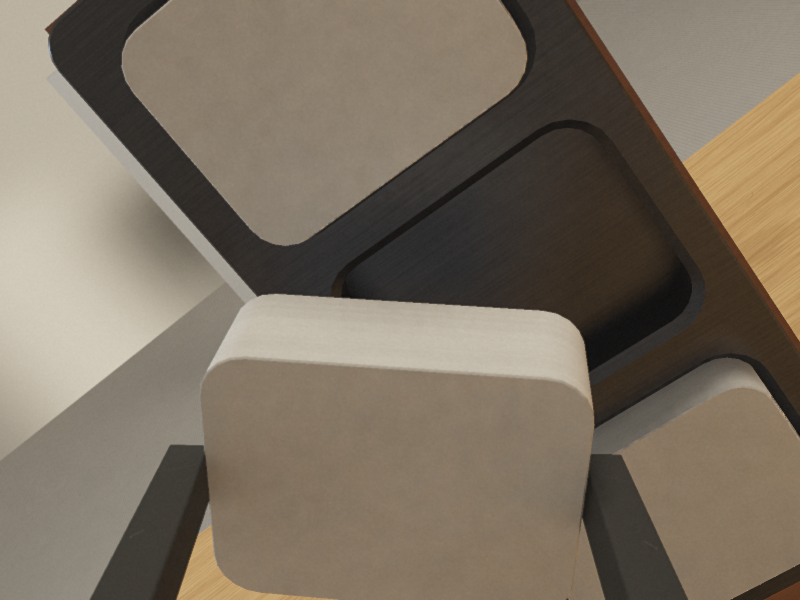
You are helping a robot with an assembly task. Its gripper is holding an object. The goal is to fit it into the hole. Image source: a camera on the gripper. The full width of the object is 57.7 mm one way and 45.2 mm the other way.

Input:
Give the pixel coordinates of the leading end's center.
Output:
[405, 419]
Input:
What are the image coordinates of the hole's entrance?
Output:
[516, 298]
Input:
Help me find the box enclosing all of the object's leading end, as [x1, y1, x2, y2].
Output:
[231, 290, 589, 535]
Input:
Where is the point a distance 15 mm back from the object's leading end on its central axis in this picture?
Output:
[395, 472]
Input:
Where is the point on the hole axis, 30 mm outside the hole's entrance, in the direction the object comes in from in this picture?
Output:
[530, 372]
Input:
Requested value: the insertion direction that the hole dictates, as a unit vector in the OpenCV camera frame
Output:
[0.03, -0.41, 0.91]
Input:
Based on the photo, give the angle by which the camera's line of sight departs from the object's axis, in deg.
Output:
35
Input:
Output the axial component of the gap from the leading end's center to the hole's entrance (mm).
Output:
28
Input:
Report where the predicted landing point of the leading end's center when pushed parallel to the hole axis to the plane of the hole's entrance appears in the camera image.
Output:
[408, 346]
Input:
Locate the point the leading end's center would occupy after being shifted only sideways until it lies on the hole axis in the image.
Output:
[529, 365]
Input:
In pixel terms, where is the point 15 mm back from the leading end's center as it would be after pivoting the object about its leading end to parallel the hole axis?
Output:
[402, 468]
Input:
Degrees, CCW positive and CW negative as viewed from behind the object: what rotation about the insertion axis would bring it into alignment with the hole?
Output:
38°
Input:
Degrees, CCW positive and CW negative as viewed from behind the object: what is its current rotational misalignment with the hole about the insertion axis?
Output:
-38°
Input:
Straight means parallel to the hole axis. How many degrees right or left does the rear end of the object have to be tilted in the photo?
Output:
4° right.
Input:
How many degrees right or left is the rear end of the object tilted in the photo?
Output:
4° left.
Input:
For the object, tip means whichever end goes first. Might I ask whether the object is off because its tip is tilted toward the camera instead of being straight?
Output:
Yes
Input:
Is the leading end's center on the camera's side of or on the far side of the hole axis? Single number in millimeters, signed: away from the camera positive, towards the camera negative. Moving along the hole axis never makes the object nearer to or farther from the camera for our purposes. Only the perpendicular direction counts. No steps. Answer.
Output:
9
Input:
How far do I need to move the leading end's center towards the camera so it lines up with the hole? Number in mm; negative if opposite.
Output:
9
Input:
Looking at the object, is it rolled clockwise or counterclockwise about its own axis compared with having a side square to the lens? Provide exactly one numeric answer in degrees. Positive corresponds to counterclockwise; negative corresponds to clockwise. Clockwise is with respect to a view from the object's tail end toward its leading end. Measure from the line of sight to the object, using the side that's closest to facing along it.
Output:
7
